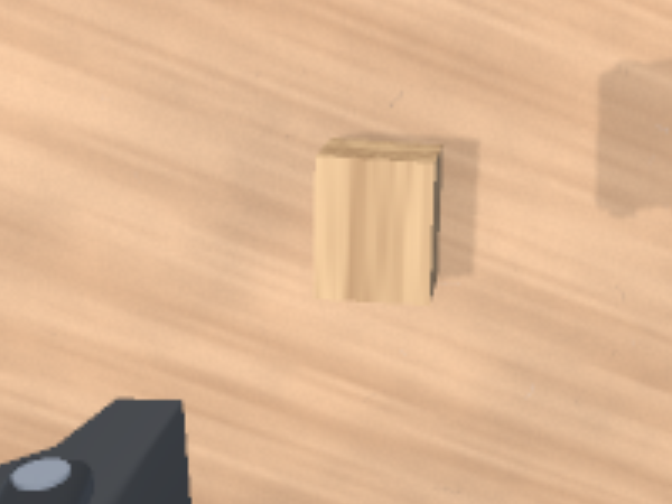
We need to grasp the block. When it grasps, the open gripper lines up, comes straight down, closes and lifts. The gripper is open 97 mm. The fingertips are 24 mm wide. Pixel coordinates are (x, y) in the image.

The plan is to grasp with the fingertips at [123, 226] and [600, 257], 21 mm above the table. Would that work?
No.
